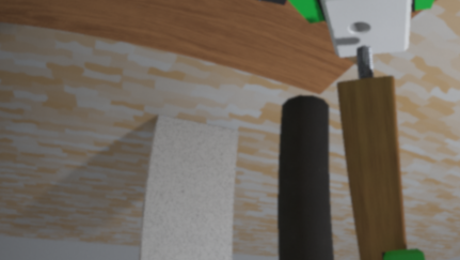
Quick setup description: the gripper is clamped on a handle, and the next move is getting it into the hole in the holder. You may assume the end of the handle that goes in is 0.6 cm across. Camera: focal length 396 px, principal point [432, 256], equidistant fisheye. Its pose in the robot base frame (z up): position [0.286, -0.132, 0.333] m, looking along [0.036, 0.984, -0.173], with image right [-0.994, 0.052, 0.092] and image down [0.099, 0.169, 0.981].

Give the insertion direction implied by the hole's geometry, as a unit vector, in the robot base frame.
[0.00, -0.17, -0.99]
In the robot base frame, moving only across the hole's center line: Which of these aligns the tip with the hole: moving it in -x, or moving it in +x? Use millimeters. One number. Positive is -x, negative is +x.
0
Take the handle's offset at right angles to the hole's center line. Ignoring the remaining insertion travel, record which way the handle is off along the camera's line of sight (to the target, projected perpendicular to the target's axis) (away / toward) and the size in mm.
Away, 9 mm
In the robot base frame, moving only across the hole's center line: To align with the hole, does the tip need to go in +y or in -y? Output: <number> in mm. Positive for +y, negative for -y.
-9
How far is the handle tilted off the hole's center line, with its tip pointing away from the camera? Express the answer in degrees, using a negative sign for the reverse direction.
0
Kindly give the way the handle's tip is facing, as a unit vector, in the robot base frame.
[0.02, -0.17, -0.99]
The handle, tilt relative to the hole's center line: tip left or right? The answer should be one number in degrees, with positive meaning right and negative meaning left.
-1
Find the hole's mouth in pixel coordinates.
[359, 28]
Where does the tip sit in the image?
[363, 48]
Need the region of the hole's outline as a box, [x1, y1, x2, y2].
[349, 22, 369, 33]
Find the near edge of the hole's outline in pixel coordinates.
[358, 22]
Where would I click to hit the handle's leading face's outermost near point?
[363, 44]
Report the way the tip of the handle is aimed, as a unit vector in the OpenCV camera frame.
[-0.12, -0.99, 0.01]
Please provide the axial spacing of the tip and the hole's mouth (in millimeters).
4 mm
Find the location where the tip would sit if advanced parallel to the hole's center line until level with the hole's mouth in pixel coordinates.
[363, 40]
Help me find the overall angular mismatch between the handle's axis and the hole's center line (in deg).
1°
